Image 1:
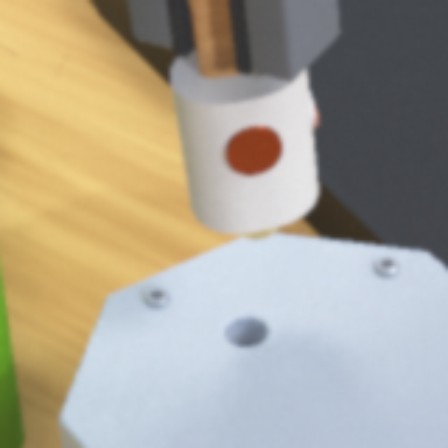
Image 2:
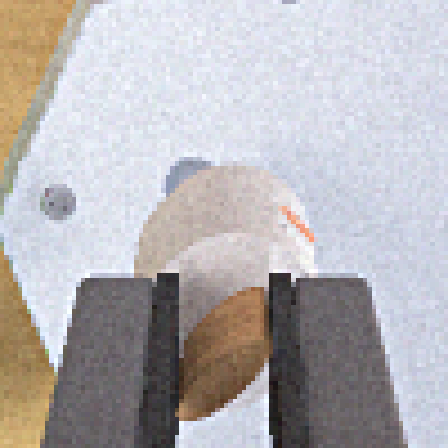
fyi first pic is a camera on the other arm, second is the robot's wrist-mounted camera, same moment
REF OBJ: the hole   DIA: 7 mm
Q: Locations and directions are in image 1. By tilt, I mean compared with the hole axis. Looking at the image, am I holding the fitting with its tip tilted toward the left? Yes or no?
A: No
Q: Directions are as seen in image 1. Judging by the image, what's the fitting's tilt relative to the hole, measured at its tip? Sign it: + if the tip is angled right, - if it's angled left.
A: 5.5°
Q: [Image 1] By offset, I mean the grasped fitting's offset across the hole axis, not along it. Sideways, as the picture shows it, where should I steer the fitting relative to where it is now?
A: Further left
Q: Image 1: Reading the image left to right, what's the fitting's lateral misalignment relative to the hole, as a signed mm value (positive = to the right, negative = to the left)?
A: +2.0 mm
